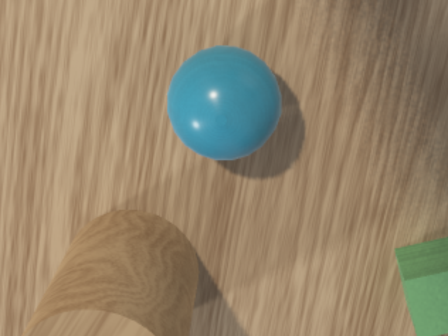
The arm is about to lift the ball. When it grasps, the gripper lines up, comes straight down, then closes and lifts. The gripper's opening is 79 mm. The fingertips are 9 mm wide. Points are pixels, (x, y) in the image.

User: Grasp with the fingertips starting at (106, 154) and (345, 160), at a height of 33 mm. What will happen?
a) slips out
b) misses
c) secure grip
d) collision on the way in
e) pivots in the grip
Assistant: a
